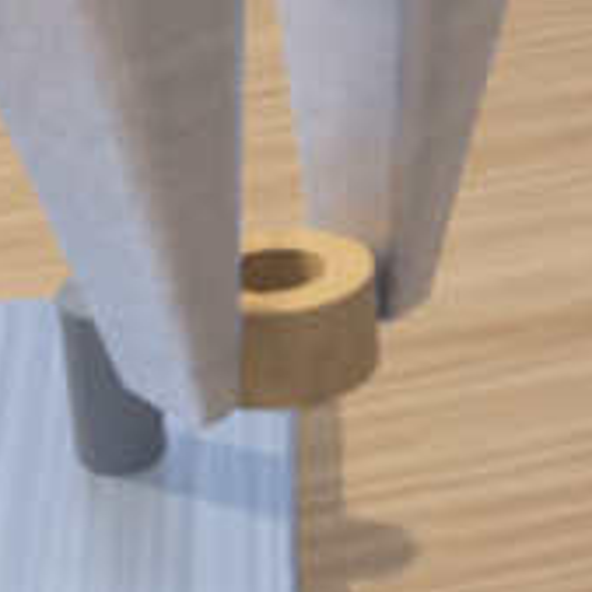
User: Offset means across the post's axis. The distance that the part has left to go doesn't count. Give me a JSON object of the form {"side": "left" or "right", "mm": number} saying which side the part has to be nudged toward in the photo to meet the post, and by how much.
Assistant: {"side": "left", "mm": 15.2}
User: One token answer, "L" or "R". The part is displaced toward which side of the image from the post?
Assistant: R
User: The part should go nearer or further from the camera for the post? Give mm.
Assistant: Further, 19.2 mm.
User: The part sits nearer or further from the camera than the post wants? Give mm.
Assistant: Nearer, 19.2 mm.
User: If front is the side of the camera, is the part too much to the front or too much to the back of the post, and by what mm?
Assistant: Too much to the front, 19.2 mm.
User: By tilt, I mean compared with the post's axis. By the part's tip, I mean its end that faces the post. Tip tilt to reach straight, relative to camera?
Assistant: 8° away from the camera.
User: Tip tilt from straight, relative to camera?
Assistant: 8° toward the camera.
